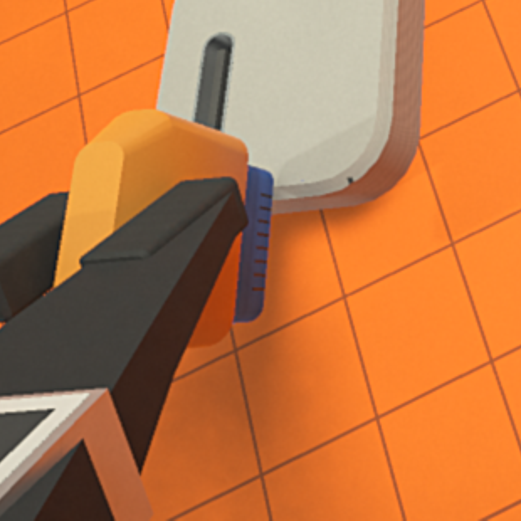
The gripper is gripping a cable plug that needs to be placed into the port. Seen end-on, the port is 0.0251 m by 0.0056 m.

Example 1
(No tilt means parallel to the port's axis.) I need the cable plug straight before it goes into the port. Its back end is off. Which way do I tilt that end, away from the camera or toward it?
Away from the camera.

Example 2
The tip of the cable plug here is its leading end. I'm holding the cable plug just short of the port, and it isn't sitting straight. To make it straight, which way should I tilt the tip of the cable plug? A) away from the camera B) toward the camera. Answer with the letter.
B

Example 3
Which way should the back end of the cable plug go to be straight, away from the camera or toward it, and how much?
Away from the camera, 6 degrees.

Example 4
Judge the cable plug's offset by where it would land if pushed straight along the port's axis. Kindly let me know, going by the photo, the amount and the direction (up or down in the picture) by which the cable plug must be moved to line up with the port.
Up, 20.8 mm

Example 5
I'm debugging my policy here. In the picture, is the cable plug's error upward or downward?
Downward

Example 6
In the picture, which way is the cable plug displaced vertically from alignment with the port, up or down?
Down

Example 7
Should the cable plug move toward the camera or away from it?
away

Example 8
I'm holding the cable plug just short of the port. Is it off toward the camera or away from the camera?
It's off toward the camera.
